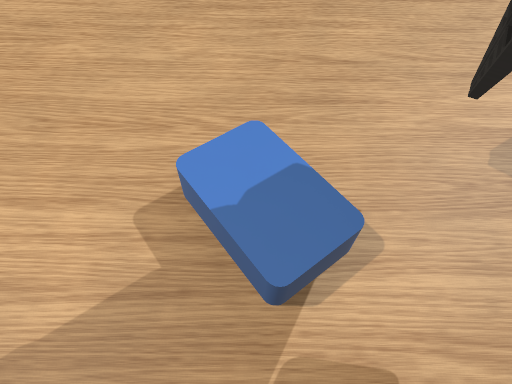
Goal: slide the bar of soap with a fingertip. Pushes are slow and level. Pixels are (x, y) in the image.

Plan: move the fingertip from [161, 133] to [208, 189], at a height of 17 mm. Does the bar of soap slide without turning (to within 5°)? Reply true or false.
false
